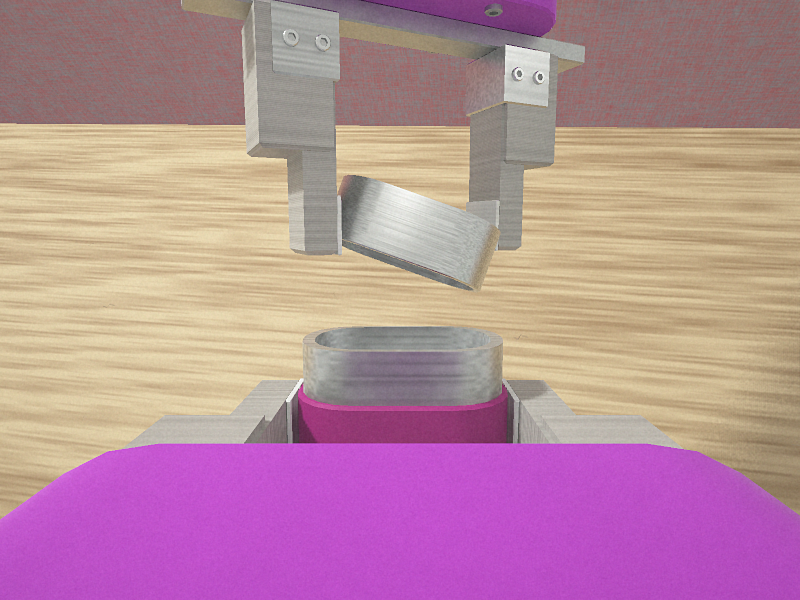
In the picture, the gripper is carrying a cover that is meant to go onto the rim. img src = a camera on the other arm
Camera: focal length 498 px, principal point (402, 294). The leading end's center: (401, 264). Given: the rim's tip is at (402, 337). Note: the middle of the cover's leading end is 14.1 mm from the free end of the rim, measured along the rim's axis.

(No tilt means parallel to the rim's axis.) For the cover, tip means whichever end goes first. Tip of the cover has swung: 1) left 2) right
1

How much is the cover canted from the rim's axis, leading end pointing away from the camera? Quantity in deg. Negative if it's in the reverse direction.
-9

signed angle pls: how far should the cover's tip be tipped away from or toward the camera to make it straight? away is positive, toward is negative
+9°

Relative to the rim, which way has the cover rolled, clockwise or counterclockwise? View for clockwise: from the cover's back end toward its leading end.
clockwise

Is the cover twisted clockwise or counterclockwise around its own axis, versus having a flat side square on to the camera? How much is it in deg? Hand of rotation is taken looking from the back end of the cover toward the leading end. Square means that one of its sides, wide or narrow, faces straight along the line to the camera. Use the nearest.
3° clockwise
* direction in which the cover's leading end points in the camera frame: [-0.34, 0.94, -0.03]

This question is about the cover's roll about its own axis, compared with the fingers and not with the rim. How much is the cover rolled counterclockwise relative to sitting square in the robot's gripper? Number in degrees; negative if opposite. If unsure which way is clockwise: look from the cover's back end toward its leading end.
-28
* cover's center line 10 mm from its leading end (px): (411, 234)
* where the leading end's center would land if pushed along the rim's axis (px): (401, 309)

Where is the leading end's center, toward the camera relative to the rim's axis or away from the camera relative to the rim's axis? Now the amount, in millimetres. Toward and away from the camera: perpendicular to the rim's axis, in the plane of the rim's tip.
40.5 mm away

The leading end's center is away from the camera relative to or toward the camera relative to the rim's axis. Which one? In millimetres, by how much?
40.5 mm away
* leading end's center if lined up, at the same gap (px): (402, 276)
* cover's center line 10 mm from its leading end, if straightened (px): (400, 232)
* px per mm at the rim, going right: 4.3
